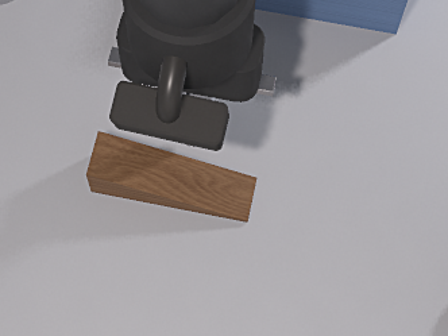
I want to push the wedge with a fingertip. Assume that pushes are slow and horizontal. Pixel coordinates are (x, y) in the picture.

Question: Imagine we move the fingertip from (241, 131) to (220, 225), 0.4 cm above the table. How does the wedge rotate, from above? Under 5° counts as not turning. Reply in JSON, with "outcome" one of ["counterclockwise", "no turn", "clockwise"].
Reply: {"outcome": "clockwise"}
